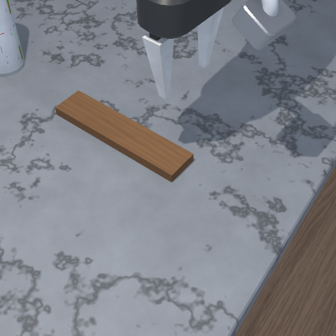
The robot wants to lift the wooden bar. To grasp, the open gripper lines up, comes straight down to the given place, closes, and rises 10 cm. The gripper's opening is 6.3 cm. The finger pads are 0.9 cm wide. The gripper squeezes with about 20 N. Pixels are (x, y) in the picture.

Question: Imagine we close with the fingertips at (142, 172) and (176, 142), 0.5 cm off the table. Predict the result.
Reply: It's held firmly, and lifts cleanly.
